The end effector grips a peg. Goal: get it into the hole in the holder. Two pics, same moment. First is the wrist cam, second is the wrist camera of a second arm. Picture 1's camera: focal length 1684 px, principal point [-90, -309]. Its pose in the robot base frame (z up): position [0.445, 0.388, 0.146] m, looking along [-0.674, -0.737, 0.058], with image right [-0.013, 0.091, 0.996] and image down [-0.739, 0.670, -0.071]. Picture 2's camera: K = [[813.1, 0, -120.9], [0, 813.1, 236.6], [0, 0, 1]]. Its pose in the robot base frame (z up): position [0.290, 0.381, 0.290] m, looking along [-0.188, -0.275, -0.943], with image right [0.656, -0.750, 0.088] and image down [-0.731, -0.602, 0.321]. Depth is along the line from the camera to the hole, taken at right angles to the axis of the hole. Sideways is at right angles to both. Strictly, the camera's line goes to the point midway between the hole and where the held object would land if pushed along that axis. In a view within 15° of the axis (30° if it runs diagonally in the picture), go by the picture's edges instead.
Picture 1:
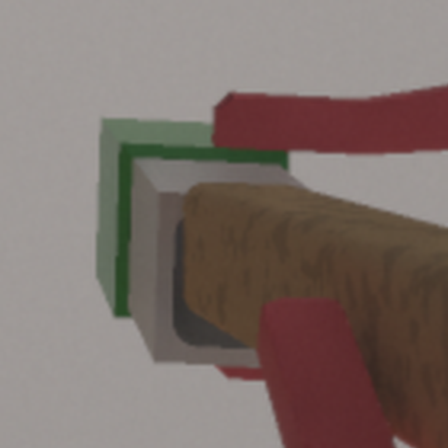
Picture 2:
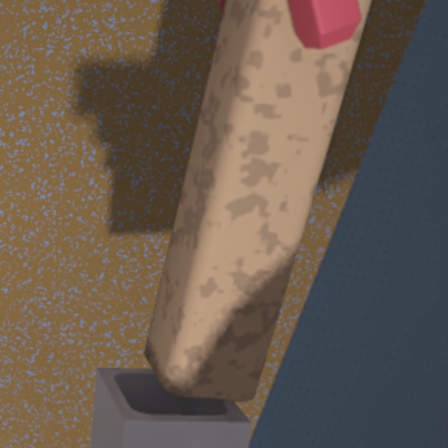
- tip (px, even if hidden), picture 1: [244, 248]
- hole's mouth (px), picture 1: [239, 280]
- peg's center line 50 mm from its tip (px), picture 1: [428, 327]
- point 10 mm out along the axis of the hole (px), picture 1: [257, 303]
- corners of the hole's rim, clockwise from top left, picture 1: [175, 209], [306, 216], [303, 352], [171, 345]
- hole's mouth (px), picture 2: [168, 393]
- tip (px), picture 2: [196, 377]
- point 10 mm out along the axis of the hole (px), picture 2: [175, 330]
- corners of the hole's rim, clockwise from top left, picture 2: [110, 372], [199, 374], [233, 416], [133, 414]
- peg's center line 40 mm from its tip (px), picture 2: [265, 111]
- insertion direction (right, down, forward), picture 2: [0.00, 0.96, 0.26]
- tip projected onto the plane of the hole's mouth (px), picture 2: [194, 393]
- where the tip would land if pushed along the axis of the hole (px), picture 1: [239, 243]

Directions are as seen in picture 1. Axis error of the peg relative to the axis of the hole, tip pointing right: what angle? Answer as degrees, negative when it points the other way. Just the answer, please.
-6

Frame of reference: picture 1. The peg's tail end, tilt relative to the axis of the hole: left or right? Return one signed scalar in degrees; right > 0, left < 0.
+6

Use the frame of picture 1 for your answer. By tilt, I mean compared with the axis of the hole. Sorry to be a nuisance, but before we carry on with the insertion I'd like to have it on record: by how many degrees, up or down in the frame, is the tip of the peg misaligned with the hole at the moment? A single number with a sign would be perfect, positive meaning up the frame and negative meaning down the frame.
-5°

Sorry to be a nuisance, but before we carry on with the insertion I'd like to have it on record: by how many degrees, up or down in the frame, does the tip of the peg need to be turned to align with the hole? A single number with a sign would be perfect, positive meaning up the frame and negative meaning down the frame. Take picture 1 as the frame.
+5°

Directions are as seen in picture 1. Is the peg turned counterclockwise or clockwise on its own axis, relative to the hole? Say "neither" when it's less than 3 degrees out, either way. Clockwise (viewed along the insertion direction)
neither

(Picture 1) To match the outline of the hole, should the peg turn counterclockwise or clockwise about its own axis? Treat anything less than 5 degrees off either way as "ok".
ok

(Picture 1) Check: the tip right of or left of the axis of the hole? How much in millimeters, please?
right, 0.2 mm

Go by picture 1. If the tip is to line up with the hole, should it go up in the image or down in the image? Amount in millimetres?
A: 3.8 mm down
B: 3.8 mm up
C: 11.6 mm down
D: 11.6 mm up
A
